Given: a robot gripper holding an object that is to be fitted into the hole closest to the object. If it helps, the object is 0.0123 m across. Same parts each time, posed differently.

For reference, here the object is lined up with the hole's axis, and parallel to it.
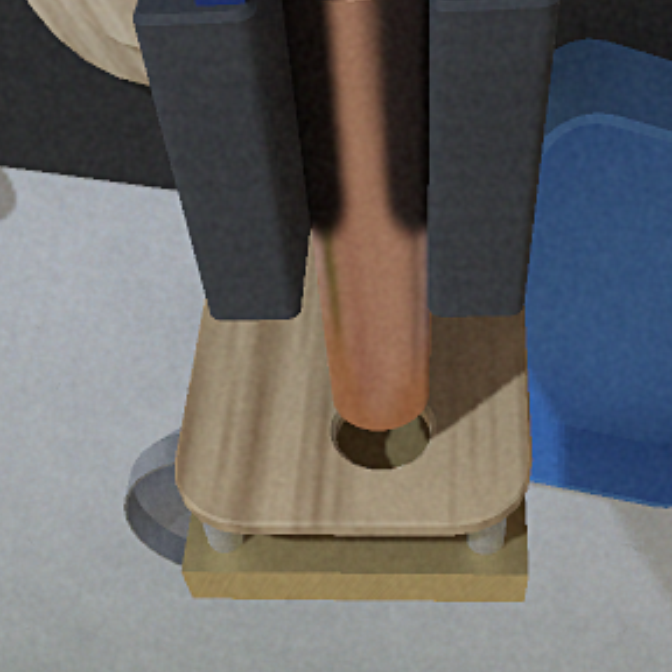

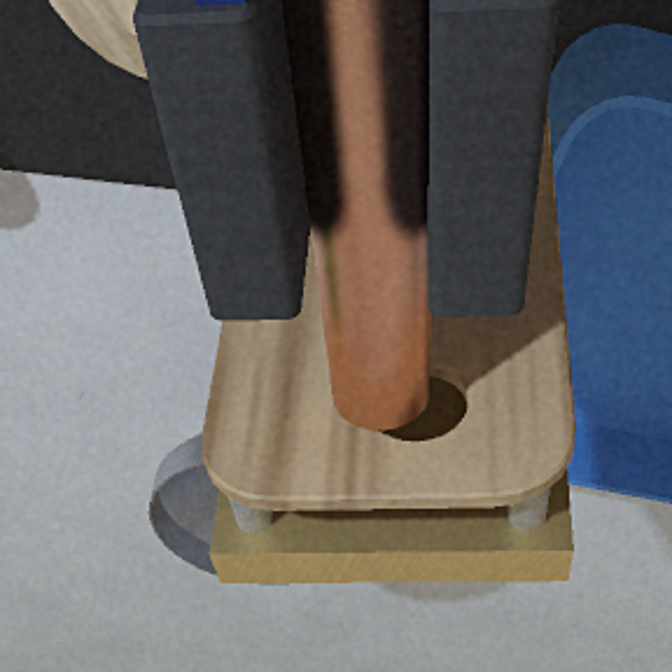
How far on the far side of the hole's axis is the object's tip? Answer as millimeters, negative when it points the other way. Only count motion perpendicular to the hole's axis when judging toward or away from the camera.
0.5
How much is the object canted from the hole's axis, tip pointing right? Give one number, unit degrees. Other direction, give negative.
-1.6
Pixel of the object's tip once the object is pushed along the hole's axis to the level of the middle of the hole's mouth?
(381, 399)
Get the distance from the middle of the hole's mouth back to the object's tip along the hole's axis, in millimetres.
0.3 mm

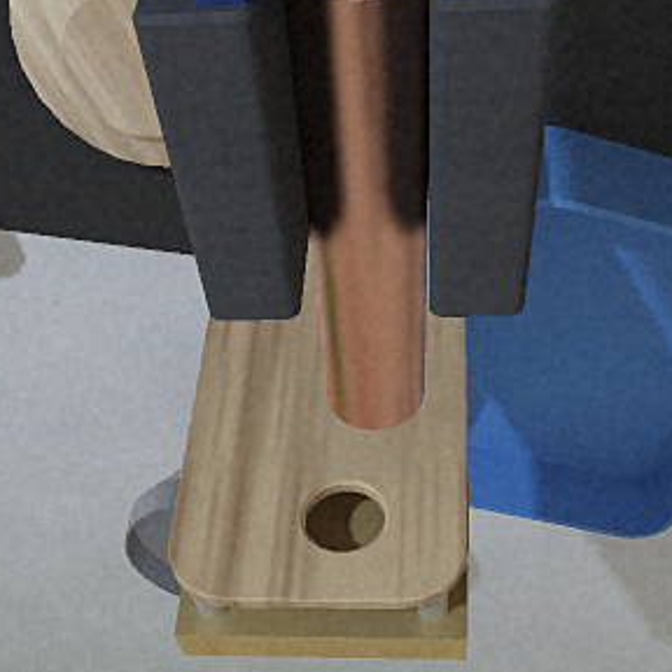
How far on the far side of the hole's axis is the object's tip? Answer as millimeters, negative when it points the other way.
-3.4
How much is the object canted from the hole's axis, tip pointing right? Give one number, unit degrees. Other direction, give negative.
-1.0
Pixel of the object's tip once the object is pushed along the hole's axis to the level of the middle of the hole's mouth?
(384, 529)
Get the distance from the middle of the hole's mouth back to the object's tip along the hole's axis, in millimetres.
29.7 mm
